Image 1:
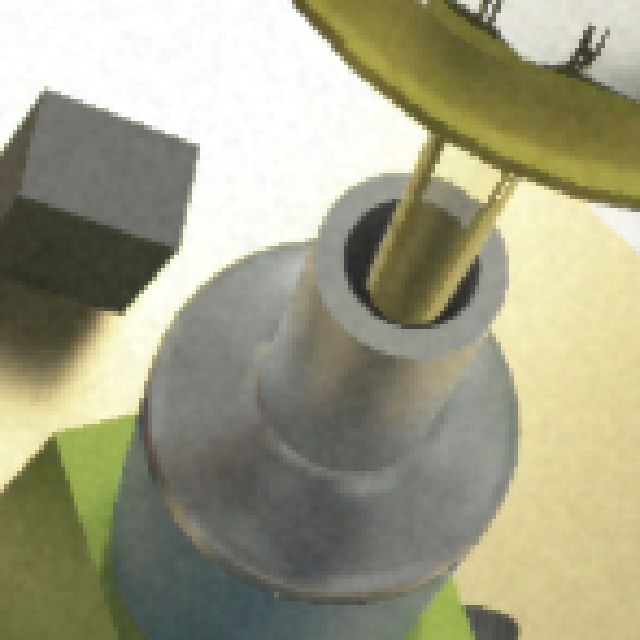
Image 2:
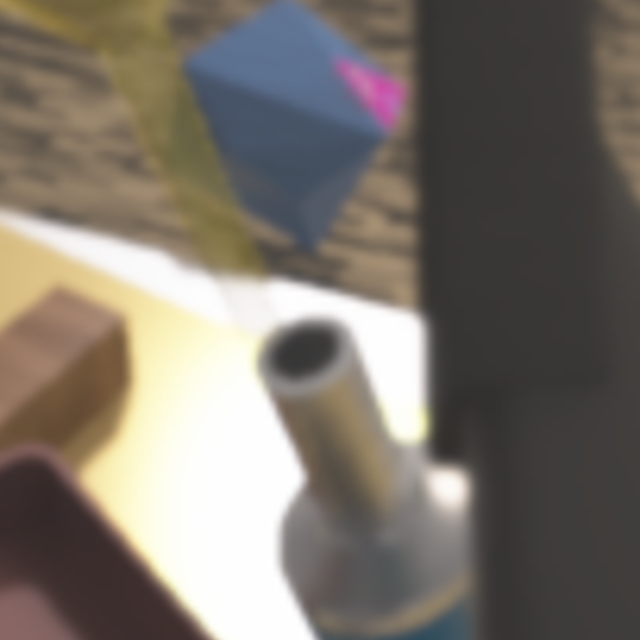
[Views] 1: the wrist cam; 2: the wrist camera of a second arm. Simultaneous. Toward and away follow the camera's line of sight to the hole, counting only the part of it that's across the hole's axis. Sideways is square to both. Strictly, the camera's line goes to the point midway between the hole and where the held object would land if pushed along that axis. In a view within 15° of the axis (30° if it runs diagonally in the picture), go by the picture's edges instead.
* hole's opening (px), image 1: (412, 263)
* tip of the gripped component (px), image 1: (409, 285)
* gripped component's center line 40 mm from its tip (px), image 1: (518, 70)
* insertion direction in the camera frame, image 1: [-0.26, 0.21, 0.94]
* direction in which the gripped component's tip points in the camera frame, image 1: [-0.26, 0.21, 0.94]
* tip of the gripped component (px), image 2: (259, 326)
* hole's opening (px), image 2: (304, 351)
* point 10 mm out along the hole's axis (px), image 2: (284, 303)
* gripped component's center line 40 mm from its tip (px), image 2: (154, 89)
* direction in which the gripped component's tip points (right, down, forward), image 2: [0.23, 0.72, 0.65]
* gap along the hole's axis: 13 mm
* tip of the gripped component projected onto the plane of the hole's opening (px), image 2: (288, 390)
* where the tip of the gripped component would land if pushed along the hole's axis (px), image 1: (381, 341)
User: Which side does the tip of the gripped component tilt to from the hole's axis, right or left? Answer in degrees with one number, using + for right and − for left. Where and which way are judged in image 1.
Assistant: 0
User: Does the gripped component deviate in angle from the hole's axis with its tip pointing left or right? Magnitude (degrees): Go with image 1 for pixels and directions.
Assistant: 0°
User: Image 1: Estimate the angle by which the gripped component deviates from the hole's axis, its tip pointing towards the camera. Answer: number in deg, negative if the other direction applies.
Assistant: 0
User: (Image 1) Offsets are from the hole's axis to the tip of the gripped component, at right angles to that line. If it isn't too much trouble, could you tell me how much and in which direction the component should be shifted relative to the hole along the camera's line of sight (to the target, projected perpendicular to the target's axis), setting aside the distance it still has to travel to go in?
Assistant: 7 mm away from the camera
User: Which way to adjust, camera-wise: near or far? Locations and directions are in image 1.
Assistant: Far.
